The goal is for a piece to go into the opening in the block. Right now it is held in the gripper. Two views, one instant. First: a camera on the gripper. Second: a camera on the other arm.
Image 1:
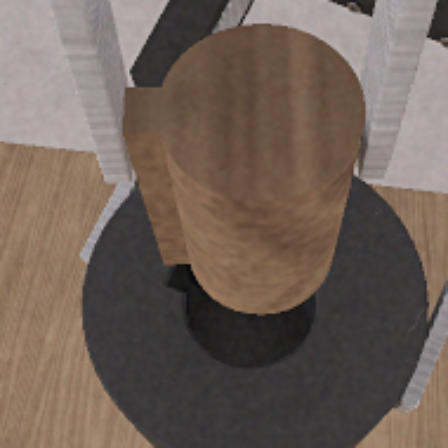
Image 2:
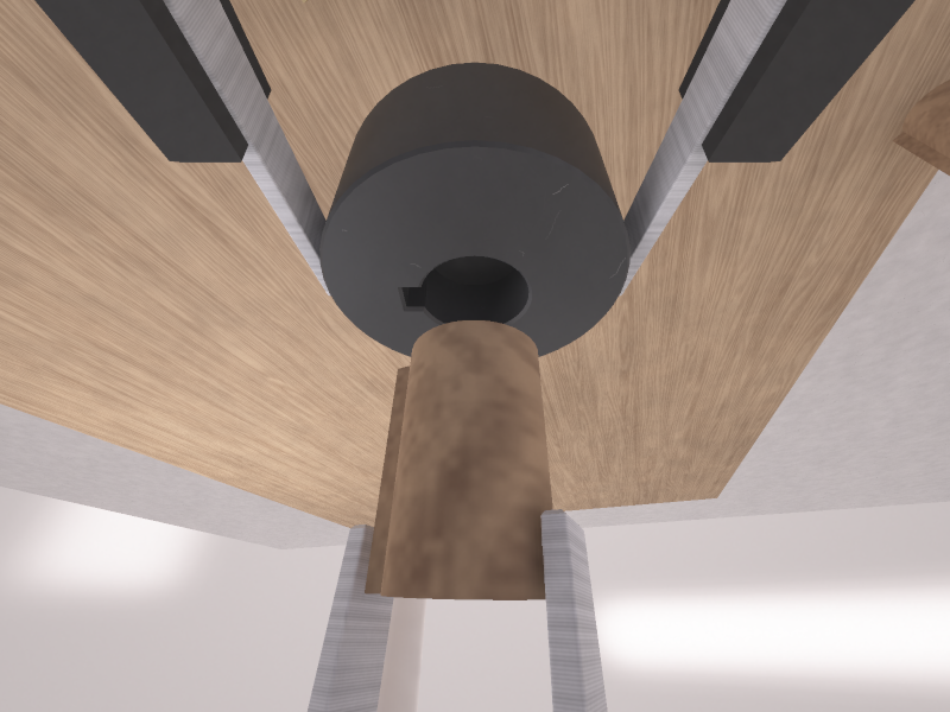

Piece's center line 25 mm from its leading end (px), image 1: (260, 193)
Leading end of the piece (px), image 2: (475, 358)
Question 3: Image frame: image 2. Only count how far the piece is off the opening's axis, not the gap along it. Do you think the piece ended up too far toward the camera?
Yes
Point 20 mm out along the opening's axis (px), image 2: (474, 351)
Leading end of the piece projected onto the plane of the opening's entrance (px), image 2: (475, 288)
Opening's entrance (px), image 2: (474, 299)
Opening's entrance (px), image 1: (250, 301)
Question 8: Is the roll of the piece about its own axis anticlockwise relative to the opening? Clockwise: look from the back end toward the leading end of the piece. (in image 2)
Yes
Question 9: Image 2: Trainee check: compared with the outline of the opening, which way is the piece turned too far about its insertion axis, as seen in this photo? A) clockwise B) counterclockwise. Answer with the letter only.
B
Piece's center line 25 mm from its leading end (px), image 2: (473, 449)
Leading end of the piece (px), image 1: (260, 245)
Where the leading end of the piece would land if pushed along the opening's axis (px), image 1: (259, 285)
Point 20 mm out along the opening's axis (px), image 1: (250, 273)
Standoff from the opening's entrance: 26 mm
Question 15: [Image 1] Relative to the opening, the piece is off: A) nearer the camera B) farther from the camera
B
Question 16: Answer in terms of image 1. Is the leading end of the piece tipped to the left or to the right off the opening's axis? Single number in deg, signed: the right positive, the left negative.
1
